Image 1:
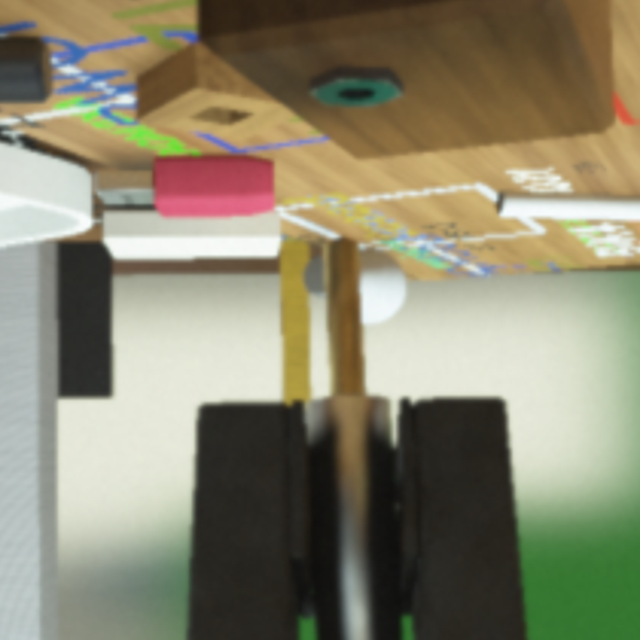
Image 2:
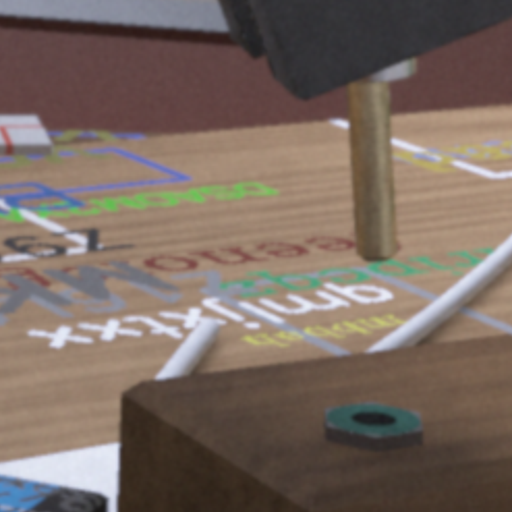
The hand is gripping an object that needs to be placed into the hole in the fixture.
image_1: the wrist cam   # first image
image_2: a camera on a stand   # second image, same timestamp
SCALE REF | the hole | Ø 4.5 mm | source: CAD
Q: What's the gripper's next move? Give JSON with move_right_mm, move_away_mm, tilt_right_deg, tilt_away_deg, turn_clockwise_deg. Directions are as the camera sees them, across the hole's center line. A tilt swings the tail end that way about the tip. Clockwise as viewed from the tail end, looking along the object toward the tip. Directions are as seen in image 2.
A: {"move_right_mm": 0.7, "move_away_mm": 2.3, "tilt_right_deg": 7, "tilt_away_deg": 0, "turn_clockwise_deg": 0}
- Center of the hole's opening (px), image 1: [356, 93]
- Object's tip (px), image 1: [341, 240]
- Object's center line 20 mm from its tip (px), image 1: [349, 420]
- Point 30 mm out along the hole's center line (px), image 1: [362, 360]
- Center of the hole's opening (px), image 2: [373, 419]
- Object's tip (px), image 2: [377, 258]
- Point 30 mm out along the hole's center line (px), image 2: [393, 119]
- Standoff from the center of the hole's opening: 16.9 mm
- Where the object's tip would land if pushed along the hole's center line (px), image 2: [366, 426]
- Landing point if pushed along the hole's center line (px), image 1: [337, 90]
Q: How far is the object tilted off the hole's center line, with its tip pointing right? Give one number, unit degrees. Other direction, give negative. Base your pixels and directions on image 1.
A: -1.4
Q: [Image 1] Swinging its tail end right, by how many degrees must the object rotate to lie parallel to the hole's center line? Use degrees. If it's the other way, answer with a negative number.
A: -1.4
